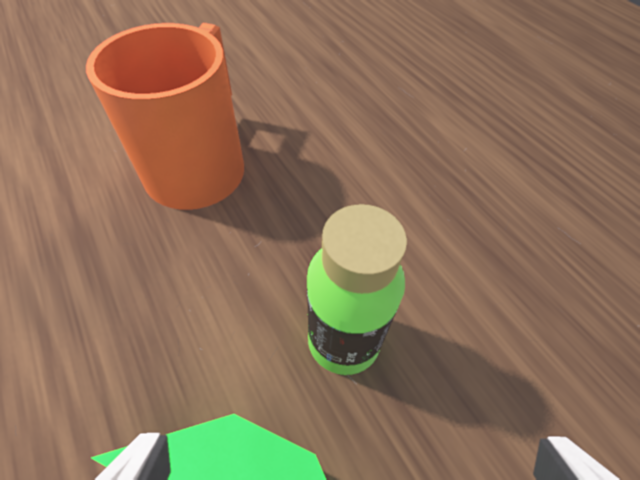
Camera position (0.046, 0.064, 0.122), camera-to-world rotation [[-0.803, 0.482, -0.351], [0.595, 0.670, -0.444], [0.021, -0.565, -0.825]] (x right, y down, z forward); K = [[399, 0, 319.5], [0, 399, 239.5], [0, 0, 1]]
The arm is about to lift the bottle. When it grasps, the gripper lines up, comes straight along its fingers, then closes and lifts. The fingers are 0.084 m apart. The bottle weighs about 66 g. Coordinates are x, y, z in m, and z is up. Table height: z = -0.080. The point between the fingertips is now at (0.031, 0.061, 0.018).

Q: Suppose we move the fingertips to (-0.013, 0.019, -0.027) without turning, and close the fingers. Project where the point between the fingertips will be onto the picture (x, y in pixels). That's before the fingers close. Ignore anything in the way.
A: (361, 301)

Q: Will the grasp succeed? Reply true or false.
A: true

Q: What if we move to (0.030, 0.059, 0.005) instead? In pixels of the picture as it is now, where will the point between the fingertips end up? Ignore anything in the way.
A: (346, 449)

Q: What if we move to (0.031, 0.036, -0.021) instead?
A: (295, 399)

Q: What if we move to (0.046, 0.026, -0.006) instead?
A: (237, 392)
